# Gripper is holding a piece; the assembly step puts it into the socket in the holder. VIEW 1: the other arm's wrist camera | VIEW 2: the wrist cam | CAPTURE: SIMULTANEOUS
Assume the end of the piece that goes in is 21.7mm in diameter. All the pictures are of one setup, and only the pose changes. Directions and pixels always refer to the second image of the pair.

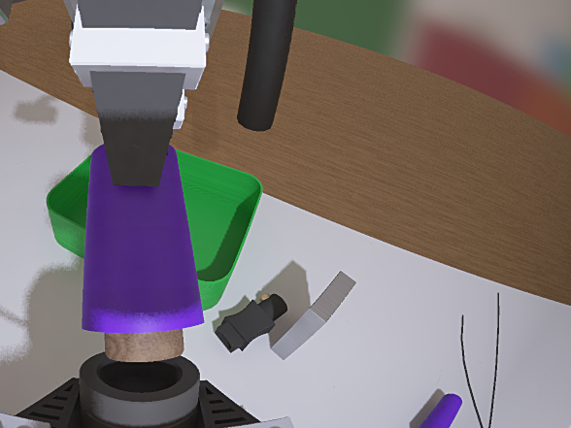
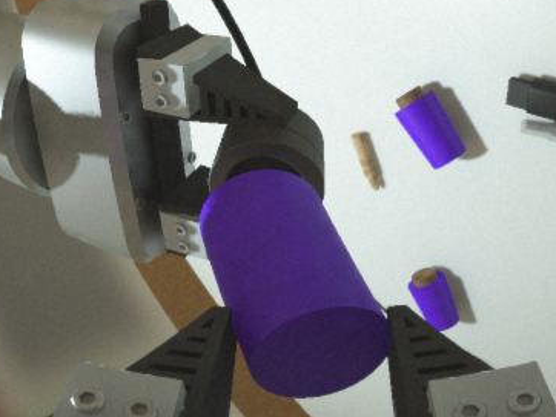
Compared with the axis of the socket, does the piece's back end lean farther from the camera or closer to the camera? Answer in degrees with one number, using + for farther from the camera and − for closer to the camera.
-9
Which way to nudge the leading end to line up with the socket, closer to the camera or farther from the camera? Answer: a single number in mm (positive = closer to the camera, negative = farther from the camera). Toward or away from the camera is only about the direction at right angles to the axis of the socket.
1.8
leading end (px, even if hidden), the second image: (256, 206)
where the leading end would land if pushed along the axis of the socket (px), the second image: (258, 192)
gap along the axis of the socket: 7.0 mm

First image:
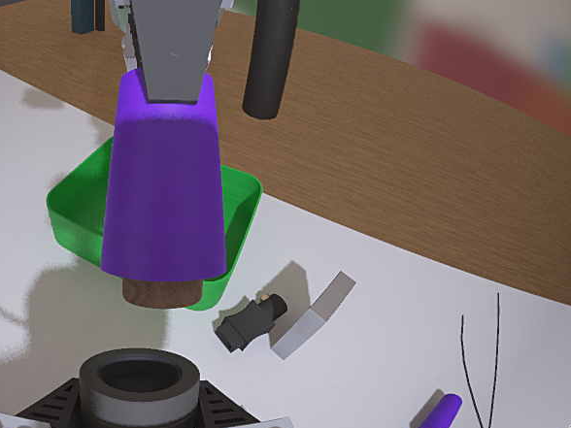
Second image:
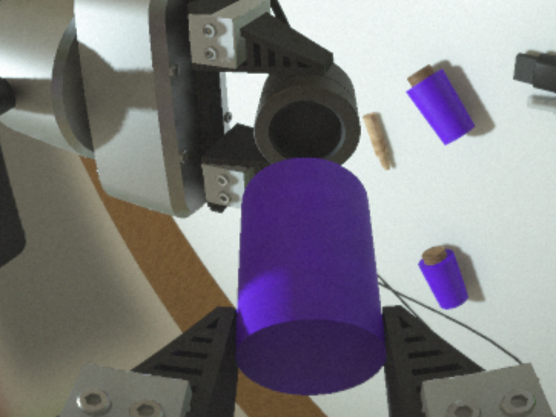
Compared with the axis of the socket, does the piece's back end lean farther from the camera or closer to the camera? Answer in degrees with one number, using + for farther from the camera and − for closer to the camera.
0
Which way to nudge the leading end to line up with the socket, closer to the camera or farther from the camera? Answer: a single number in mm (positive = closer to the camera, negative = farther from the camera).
5.7
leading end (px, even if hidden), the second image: (304, 190)
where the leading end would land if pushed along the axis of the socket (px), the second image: (306, 147)
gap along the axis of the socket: 24.5 mm

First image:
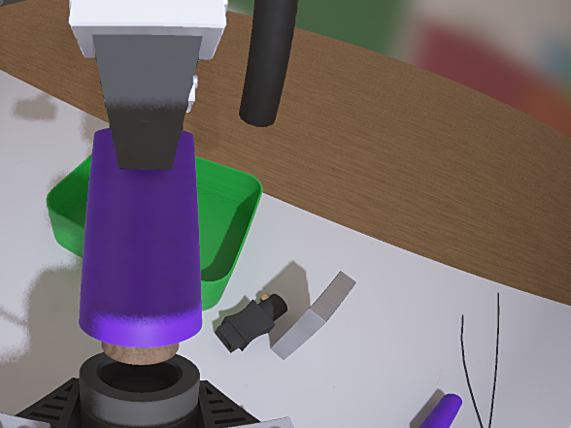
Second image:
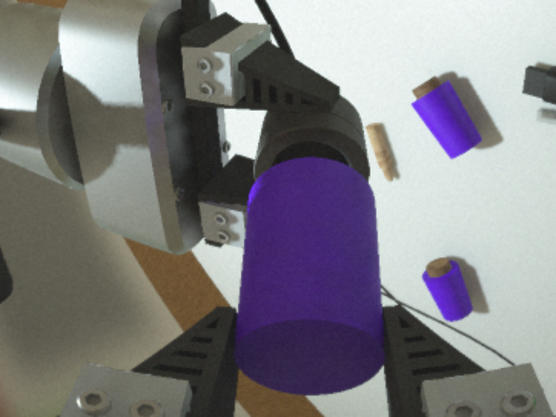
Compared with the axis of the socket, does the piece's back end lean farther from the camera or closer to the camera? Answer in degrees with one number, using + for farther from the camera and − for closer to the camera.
-1
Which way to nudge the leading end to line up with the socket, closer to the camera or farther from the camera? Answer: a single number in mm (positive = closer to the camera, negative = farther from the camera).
0.0
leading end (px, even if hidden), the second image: (312, 189)
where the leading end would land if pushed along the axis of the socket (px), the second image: (312, 174)
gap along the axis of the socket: 8.0 mm

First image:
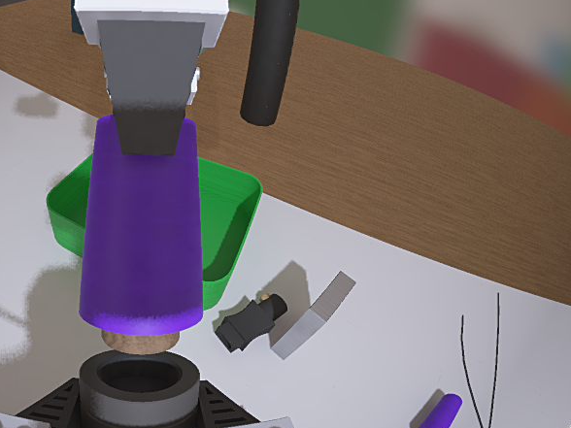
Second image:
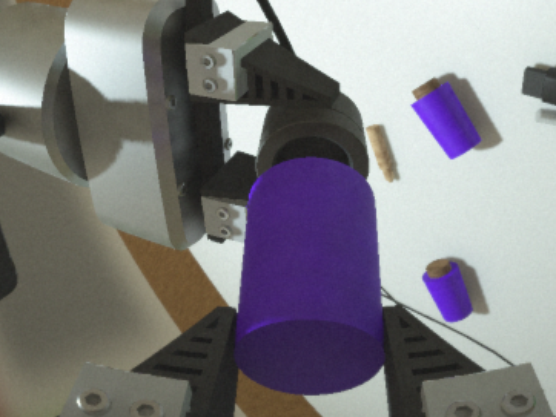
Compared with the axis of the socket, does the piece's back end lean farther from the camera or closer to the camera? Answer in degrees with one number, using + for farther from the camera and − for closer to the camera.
0
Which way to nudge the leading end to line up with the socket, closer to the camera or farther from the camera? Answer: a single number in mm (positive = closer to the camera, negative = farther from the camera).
0.0
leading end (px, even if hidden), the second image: (312, 189)
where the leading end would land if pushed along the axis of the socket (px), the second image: (312, 168)
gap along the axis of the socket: 11.4 mm

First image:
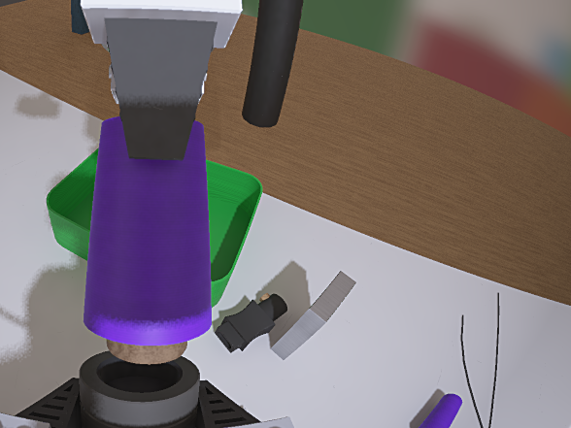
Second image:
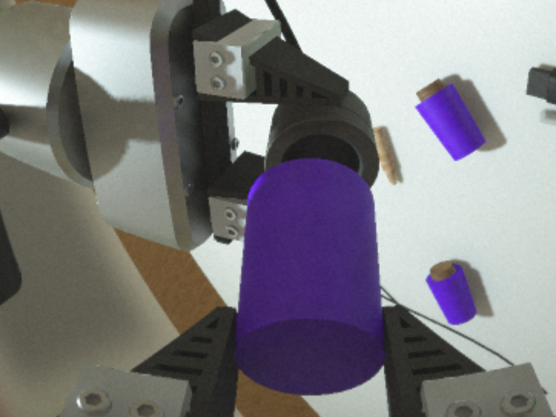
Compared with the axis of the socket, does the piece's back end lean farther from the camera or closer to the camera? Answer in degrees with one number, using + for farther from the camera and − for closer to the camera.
0
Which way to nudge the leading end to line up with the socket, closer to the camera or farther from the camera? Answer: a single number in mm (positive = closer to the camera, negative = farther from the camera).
1.9
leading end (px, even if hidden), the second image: (311, 191)
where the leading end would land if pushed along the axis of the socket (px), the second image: (311, 172)
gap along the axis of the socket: 10.1 mm

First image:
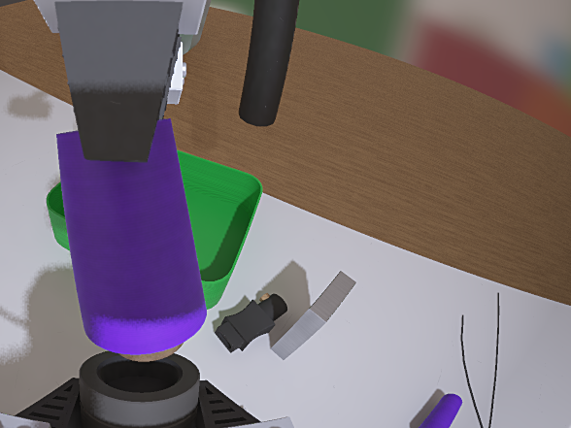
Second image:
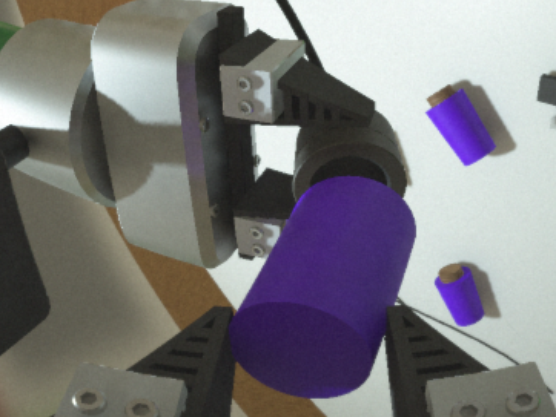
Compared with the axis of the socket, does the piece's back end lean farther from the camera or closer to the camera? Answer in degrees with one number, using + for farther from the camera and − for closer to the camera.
-11
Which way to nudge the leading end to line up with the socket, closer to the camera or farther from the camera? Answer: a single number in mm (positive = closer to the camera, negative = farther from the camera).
2.6
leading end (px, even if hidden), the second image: (359, 214)
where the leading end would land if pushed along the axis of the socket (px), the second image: (356, 194)
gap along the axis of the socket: 10.6 mm
